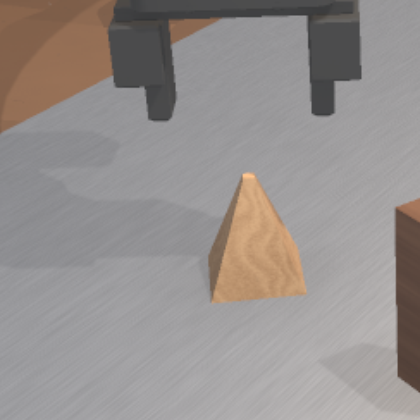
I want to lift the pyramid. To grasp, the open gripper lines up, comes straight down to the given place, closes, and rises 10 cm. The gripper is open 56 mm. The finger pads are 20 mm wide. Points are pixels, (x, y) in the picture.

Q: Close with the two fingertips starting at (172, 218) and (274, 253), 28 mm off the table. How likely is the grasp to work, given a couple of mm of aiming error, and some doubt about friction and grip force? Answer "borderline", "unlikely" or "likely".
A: unlikely
